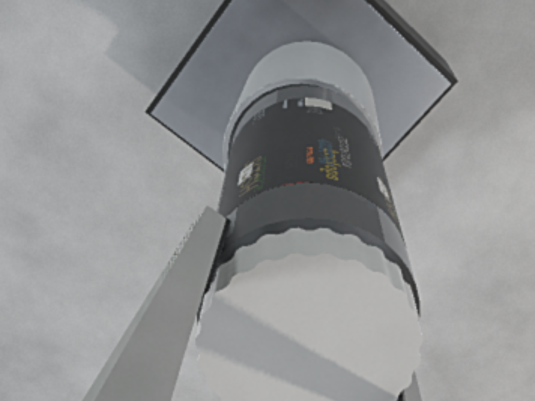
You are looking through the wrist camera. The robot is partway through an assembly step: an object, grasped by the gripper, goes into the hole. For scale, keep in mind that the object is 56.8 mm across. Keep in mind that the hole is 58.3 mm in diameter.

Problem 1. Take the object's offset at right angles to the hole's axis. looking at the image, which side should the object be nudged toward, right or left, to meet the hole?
left
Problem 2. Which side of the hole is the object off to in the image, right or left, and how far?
Right, 0.9 mm
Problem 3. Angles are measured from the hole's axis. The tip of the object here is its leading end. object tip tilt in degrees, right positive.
-2.8
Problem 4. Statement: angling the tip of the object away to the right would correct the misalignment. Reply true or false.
true
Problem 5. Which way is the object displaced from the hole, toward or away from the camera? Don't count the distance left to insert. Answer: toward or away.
toward
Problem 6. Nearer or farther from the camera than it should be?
nearer
